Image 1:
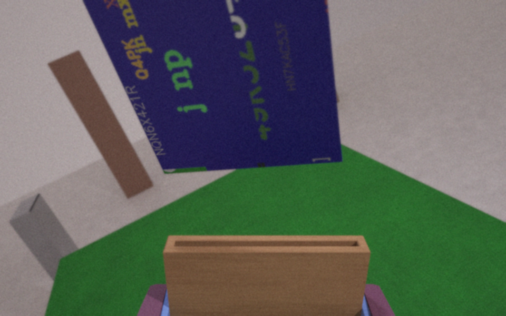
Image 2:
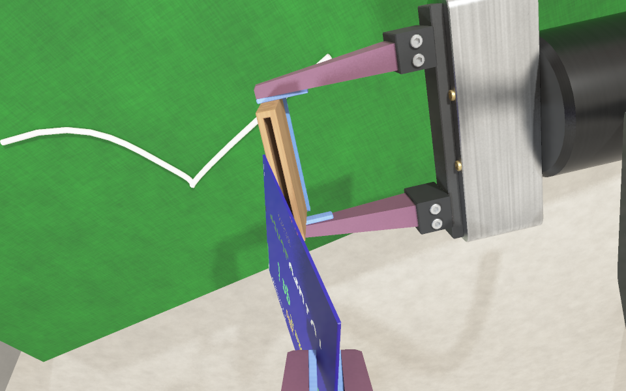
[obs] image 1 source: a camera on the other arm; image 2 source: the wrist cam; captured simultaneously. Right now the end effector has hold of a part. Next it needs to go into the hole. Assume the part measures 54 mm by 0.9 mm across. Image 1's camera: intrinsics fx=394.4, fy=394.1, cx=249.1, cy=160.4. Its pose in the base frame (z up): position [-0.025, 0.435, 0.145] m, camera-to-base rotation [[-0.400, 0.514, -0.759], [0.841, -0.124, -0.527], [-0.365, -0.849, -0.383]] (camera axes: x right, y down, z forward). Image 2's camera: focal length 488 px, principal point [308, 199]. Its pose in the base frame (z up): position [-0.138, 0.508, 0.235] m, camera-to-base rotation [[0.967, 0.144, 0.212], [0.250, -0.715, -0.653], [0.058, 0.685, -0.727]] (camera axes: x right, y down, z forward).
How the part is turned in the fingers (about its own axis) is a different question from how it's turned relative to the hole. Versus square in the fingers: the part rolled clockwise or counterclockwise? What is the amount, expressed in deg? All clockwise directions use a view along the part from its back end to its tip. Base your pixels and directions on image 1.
0°
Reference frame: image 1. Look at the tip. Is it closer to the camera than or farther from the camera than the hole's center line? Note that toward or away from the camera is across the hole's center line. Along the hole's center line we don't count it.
Farther
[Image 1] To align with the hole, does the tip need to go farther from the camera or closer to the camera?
Closer
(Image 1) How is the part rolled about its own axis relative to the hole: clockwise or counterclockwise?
Clockwise
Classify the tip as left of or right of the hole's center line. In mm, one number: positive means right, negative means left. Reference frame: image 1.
-5
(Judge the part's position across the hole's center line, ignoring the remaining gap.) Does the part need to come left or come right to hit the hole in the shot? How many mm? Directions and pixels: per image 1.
Right, 5 mm
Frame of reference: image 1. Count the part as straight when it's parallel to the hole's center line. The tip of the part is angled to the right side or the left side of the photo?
It is angled to the right side.
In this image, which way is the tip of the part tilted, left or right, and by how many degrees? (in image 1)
Right, 12 degrees
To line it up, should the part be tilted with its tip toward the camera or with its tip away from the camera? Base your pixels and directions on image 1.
Tilt it 15° with its tip toward the camera.
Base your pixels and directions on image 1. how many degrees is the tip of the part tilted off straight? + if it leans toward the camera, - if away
-15°
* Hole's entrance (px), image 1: [266, 243]
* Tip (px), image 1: [248, 167]
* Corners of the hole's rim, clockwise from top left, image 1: [175, 240], [356, 240], [359, 245], [173, 245]
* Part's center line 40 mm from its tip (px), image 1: [211, 39]
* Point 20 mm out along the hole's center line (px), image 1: [267, 184]
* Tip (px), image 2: [266, 215]
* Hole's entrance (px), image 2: [281, 180]
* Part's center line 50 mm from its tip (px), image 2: [299, 302]
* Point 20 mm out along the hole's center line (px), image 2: [278, 198]
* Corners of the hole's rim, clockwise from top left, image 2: [263, 118], [270, 117], [298, 237], [291, 238]
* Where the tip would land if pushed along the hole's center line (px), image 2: [271, 194]
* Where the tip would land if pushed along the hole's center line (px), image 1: [248, 232]
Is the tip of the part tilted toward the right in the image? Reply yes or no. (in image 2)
no
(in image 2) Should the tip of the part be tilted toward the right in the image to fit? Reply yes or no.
yes
